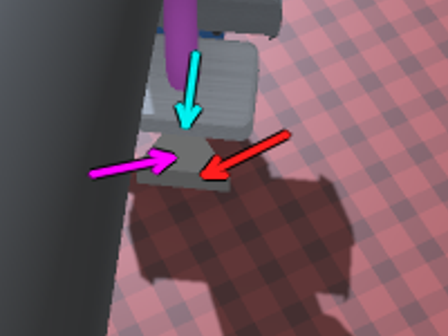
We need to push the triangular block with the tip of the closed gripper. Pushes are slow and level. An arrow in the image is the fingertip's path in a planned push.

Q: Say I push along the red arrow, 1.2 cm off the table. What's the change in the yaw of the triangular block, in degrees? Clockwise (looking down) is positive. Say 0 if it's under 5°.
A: 34
